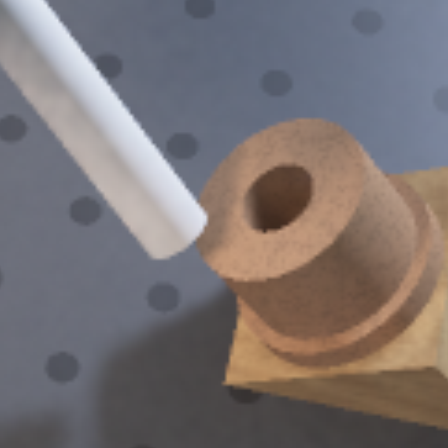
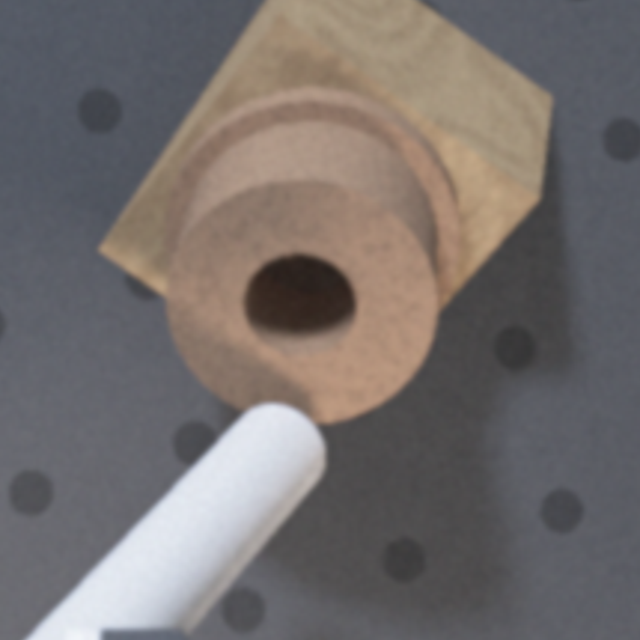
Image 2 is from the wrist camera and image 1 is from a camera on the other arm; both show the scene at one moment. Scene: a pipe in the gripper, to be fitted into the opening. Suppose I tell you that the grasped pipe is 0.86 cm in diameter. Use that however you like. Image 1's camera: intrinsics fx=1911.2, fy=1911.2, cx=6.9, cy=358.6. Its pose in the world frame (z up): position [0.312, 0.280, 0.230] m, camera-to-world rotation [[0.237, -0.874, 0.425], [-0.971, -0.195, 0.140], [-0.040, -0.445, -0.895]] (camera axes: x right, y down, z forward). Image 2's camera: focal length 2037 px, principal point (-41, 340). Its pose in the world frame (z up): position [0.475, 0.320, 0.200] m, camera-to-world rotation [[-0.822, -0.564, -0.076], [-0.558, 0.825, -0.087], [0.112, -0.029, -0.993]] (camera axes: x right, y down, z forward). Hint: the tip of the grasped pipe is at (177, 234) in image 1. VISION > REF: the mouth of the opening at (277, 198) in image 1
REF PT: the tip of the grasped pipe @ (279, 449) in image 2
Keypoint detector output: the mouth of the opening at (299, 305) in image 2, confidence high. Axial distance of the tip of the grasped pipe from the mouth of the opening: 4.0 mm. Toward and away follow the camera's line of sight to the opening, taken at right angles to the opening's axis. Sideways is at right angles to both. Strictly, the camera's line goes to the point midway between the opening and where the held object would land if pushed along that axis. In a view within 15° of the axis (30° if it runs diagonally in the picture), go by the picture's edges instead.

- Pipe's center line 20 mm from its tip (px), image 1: (87, 117)
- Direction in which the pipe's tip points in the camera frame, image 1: [0.58, 0.67, 0.45]
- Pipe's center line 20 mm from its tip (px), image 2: (191, 546)
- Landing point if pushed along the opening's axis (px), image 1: (192, 250)
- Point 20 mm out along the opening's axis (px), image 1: (197, 106)
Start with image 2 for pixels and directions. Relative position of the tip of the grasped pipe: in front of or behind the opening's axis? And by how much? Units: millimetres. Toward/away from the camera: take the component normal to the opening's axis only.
13 mm behind
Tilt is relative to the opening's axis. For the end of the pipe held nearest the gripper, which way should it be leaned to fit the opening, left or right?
right
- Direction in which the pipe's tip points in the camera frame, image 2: [0.48, -0.36, 0.80]
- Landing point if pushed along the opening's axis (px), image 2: (282, 428)
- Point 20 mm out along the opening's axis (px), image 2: (283, 408)
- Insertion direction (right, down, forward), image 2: [0.21, -0.43, 0.88]
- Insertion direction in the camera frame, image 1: [0.56, 0.48, 0.67]
